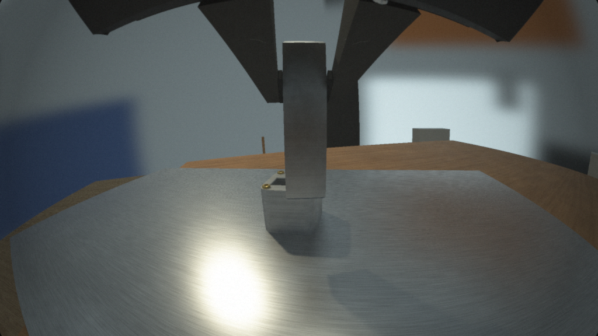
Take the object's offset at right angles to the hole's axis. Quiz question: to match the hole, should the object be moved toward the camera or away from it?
Away from it
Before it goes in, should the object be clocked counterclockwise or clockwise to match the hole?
clockwise
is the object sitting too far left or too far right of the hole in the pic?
too far right
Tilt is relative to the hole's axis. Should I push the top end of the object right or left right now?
Left
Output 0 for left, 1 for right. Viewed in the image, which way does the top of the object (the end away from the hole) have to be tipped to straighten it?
0
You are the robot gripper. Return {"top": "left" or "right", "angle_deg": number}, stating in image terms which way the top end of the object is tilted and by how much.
{"top": "right", "angle_deg": 2}
